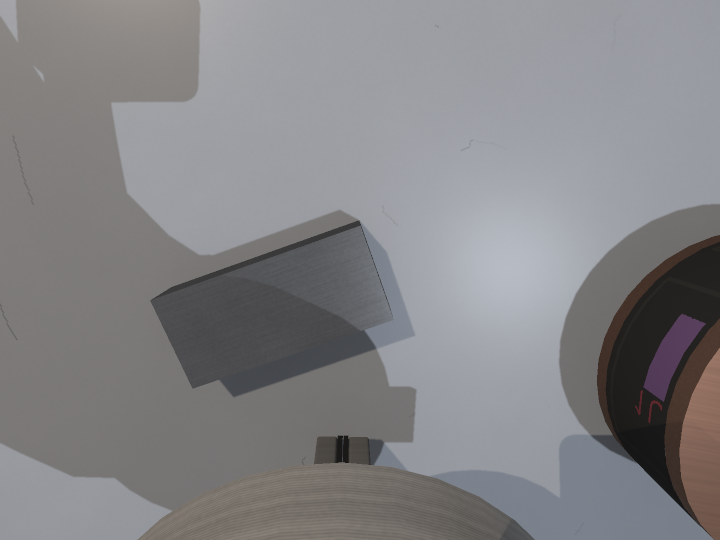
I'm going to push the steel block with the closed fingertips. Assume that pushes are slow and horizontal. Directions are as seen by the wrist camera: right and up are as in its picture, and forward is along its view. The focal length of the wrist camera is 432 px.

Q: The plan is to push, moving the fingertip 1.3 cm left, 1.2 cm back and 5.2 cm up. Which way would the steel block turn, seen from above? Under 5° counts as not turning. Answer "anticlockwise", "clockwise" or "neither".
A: anticlockwise

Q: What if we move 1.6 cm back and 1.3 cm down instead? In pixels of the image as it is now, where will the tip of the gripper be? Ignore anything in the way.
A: (340, 531)

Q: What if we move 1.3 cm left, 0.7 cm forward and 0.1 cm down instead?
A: (302, 450)

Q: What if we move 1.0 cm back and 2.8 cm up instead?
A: (341, 372)
